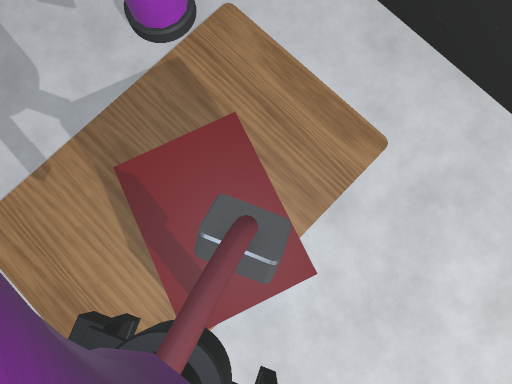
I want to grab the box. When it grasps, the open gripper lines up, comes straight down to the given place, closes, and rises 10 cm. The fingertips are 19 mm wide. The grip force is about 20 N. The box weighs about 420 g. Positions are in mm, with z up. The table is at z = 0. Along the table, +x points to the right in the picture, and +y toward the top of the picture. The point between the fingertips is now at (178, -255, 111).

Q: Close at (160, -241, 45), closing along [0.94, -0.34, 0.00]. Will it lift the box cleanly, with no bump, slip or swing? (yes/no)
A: no
